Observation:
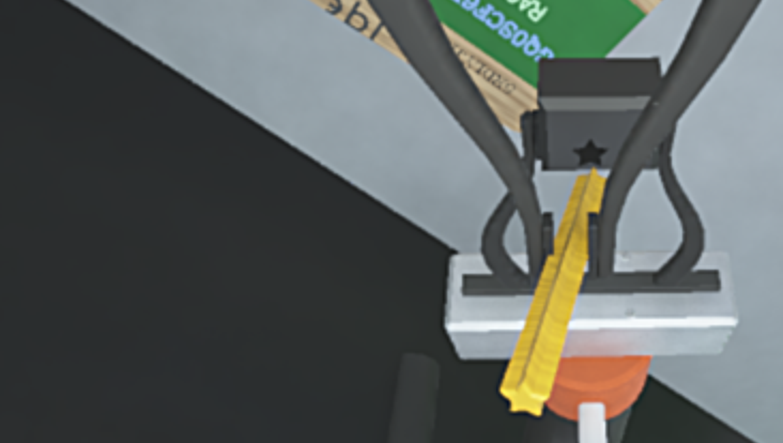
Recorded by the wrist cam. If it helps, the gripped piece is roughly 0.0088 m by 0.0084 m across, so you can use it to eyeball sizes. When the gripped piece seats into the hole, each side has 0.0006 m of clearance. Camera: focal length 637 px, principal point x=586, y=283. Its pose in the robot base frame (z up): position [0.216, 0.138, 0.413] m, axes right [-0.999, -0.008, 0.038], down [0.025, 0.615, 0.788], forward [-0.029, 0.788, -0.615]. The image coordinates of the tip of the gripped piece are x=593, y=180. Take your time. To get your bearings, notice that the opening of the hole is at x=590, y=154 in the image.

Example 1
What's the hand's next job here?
Tilt the gripped piece's tail end 11° right and 14° to the far side, pivoting on its tip. Move the gripped piece 0.6 mm left and 5.0 mm to the far side. Then push it straight in.

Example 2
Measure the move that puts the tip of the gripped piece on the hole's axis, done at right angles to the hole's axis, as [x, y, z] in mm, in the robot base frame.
[0.4, 5.0, 0.0]

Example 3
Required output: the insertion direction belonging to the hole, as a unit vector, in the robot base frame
[-0.01, 0.00, -1.00]

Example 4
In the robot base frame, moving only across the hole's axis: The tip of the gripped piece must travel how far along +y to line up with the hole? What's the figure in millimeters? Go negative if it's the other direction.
5.0

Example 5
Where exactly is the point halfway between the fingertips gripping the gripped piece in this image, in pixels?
x=571, y=273

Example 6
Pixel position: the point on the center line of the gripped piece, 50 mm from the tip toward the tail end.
x=556, y=297

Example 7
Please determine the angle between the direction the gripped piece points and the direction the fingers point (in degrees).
77°

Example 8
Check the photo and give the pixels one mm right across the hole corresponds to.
3.4

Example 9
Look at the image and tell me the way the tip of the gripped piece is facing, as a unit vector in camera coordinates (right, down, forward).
[0.17, -0.62, 0.77]

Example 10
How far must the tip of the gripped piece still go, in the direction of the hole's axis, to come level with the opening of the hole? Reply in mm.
16.7 mm

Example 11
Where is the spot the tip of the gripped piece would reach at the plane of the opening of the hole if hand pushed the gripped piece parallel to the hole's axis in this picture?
x=591, y=140
